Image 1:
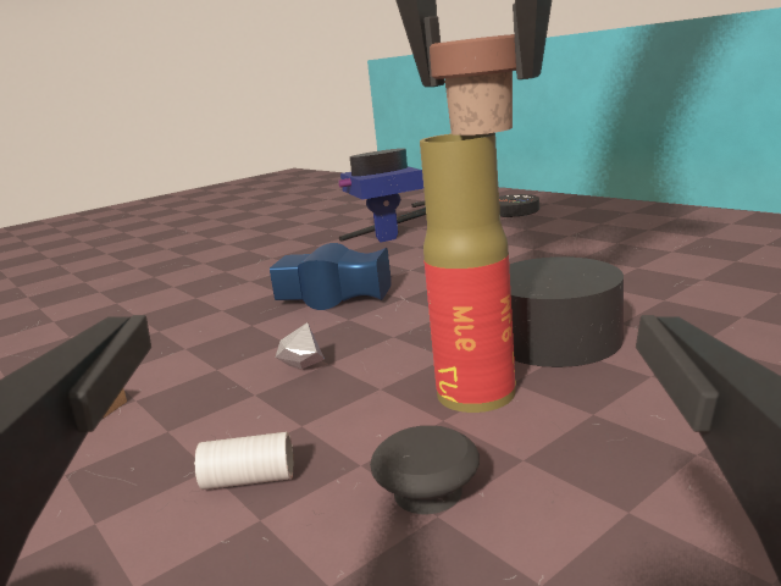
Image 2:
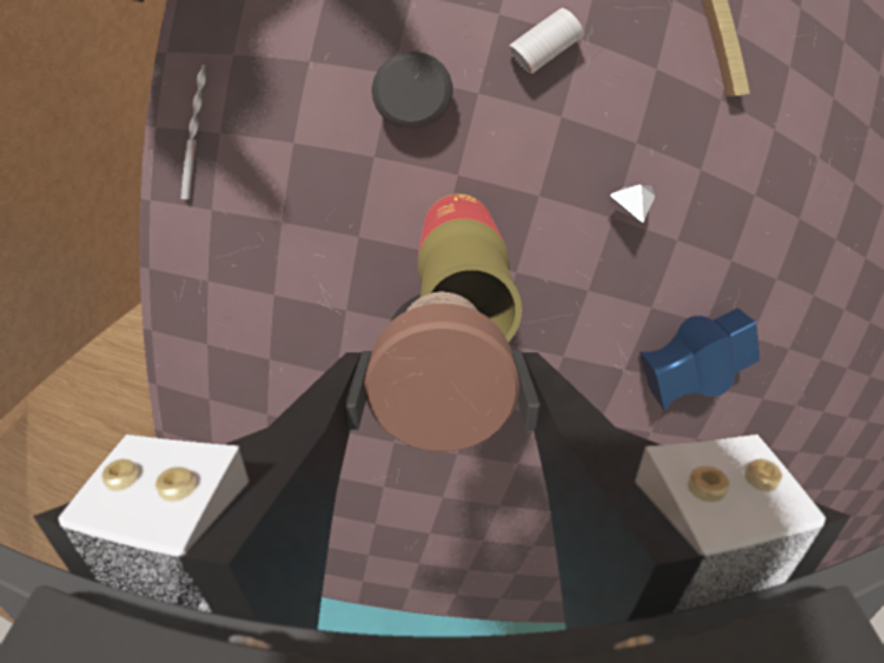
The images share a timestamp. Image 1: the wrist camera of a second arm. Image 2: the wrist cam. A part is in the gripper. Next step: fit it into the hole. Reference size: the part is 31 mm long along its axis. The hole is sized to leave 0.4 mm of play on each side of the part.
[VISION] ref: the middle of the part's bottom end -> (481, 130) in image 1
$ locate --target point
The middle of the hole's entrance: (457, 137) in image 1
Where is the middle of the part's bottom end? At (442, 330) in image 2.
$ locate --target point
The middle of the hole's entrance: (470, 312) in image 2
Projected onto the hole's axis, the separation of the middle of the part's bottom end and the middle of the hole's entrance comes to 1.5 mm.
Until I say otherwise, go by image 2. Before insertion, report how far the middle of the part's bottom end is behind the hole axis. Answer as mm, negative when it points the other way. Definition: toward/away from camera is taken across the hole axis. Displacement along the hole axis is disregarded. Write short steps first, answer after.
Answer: Image 2: leading end at (442, 330), hole at (470, 312)
Image 1: leading end at (481, 130), hole at (457, 137)
Let g be the gap along the axis, d the offset away from image 2's camera, and s the offset to the right in image 2
s ≈ -8.0 mm
In image 2 it looks 3.7 mm out along the axis: 0.4 g + 0.91 d + 0.07 s = 3.7
In image 1 it looks 1.4 mm out along the axis: 0.99 g + 0.1 d + 0.05 s = 1.4
Solving: g = 1.4 mm, d = 4.1 mm
Final answer: 4.1

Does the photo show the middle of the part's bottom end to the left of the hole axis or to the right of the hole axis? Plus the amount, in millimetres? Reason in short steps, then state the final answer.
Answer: Leading end at (442, 330), hole at (470, 312)
Gap along the axis ≈ 1.5 mm
Pushed straight in, it lands at (442, 328)
Its miss has a component of 29.7 px to the left
Scale that way ≈ 3.71 px/mm
Offset = 29.7 / 3.71 = 8.0 mm
Final answer: left, 8.0 mm

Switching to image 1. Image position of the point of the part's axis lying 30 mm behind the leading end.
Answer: (476, 42)

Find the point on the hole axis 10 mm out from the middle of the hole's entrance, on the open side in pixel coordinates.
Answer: (455, 108)

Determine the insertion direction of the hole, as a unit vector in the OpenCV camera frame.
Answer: [0.11, 0.94, 0.32]

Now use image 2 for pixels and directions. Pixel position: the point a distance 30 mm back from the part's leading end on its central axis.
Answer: (442, 392)

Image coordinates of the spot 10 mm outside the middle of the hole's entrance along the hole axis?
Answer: (472, 328)

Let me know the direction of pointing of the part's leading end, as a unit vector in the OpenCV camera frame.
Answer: [0.00, -0.43, 0.90]

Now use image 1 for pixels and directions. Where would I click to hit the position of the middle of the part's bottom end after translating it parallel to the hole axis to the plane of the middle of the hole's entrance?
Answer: (482, 134)
